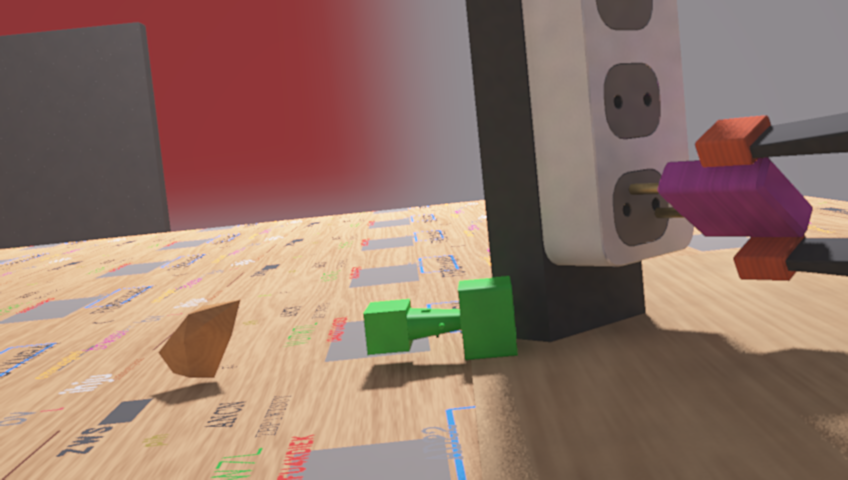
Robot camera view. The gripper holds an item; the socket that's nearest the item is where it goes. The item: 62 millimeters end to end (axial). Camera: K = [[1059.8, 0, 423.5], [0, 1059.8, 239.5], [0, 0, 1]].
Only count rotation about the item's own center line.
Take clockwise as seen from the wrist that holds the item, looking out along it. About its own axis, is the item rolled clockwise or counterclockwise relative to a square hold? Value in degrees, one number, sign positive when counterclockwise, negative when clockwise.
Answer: +31
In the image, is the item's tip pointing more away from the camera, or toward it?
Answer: away
